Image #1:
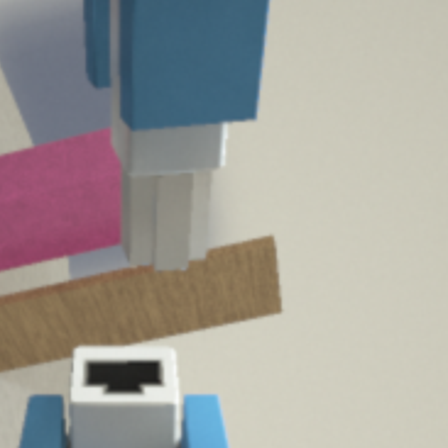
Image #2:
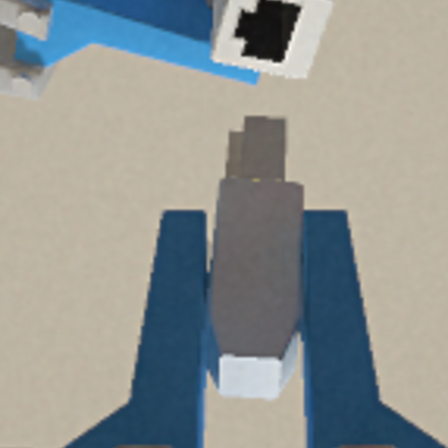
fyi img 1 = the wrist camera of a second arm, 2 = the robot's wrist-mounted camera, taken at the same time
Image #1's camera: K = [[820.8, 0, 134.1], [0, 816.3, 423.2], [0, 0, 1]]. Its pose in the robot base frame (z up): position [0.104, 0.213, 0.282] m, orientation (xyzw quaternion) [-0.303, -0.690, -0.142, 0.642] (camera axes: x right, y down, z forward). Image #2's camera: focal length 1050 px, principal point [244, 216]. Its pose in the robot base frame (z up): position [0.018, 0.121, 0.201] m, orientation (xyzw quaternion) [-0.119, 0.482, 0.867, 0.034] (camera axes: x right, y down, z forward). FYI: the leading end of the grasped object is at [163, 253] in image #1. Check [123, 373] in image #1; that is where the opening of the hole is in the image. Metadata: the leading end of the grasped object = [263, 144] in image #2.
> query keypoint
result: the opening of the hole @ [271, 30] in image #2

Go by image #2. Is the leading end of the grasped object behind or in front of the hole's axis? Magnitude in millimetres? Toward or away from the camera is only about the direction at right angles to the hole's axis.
Behind, 5.9 mm
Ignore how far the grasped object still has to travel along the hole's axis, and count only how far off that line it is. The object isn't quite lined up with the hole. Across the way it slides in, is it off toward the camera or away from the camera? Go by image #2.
away
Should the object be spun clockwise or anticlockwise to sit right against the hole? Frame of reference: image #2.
clockwise
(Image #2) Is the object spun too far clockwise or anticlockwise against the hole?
anticlockwise
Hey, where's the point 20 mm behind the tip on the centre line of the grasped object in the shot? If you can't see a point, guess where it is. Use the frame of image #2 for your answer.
[258, 235]
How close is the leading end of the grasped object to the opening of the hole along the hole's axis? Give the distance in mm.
21.8 mm
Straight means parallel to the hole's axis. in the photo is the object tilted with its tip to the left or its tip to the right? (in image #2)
right
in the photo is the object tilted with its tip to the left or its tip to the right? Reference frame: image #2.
right
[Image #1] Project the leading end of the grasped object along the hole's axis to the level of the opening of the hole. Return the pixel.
[159, 372]
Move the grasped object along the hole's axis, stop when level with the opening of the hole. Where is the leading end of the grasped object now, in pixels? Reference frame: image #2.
[263, 59]
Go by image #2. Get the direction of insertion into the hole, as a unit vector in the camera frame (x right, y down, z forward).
[0.01, -0.72, 0.70]
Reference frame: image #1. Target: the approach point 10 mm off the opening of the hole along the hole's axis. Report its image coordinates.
[123, 321]
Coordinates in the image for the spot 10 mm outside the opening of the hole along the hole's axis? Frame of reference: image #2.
[271, 67]
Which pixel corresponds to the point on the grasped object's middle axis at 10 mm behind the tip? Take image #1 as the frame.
[165, 191]
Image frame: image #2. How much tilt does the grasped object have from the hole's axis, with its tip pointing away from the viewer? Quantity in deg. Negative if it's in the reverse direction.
1
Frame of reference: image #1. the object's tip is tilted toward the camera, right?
no
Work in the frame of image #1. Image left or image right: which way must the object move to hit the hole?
Image left
